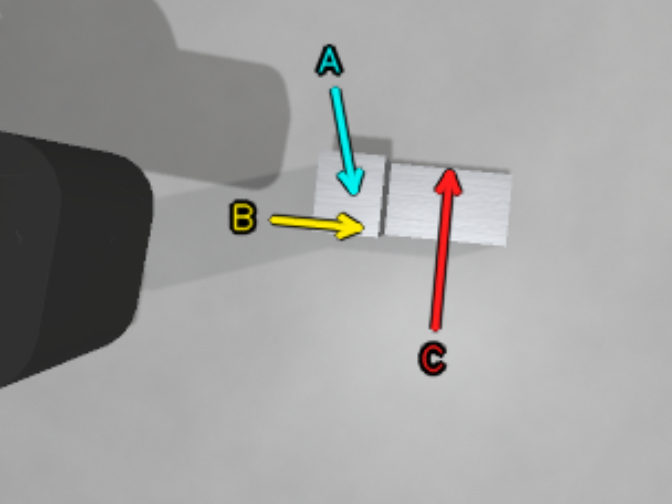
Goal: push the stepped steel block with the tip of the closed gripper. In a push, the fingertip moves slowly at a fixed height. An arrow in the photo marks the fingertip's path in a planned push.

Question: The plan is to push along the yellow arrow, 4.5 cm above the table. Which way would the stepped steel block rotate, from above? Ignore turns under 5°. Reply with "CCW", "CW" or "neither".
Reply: CCW

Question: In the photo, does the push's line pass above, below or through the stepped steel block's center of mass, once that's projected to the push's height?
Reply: Below it

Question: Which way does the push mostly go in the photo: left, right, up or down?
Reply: right
